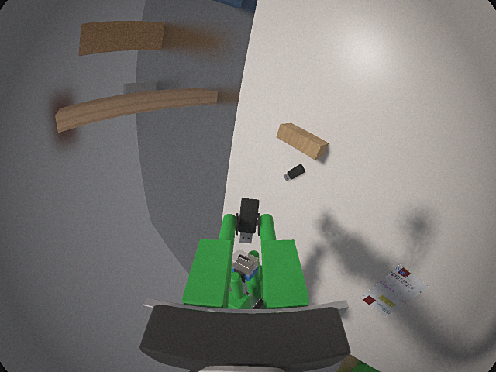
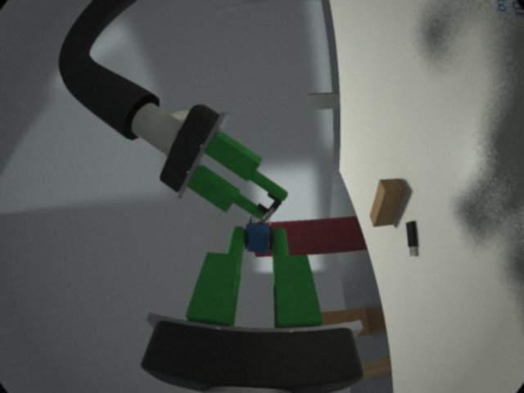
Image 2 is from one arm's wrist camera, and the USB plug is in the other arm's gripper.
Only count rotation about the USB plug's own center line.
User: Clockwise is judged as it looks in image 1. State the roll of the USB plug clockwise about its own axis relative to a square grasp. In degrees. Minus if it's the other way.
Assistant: -1
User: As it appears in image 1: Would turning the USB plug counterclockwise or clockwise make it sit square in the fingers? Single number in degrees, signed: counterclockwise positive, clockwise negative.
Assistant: -1
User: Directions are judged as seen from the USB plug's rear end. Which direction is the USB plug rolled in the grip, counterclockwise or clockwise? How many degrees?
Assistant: 1° counterclockwise
